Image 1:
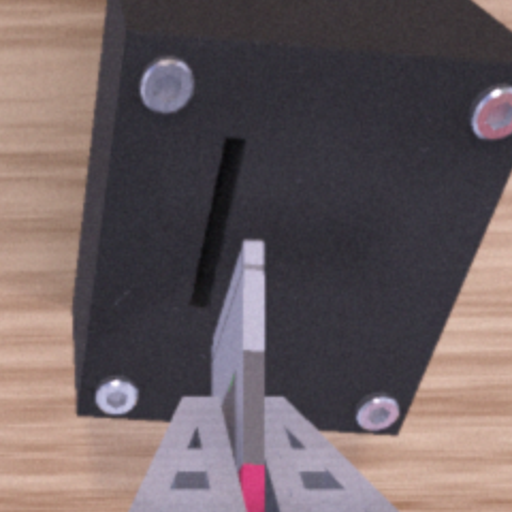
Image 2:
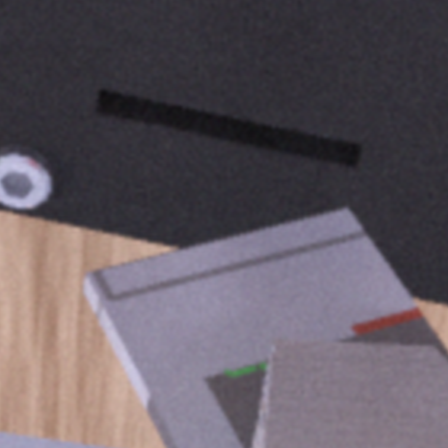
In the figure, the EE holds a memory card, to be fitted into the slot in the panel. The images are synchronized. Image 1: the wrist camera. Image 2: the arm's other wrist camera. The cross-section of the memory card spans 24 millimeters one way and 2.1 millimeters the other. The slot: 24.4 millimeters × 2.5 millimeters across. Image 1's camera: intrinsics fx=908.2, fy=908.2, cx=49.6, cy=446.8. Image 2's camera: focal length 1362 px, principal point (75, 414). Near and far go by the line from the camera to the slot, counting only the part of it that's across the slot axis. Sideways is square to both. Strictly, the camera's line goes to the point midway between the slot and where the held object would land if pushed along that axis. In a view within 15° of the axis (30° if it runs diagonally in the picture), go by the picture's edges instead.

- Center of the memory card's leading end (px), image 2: (217, 246)
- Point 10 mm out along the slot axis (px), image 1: (227, 266)
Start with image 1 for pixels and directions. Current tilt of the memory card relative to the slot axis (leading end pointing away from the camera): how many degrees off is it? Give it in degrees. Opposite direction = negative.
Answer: -27
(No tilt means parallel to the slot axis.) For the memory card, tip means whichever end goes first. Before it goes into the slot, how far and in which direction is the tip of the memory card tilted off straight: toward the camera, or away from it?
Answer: 27° toward the camera
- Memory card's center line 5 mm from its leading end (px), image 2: (243, 289)
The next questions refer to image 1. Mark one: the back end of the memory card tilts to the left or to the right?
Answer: left
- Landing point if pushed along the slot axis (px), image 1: (216, 229)
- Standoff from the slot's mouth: 16.3 mm
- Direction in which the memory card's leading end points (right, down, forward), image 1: [0.07, -0.94, 0.32]
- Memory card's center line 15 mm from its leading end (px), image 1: (234, 411)
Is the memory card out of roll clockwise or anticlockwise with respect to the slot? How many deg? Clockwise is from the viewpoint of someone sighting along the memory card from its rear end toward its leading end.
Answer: 5° anticlockwise
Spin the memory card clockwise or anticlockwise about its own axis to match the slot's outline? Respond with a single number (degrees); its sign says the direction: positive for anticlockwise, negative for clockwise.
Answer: -5
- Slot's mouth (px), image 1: (216, 228)
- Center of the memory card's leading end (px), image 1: (235, 293)
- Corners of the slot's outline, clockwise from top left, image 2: (100, 90), (364, 147), (356, 169), (95, 113)
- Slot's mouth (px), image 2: (229, 130)
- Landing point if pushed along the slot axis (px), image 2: (230, 130)
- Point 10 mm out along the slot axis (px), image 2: (221, 198)
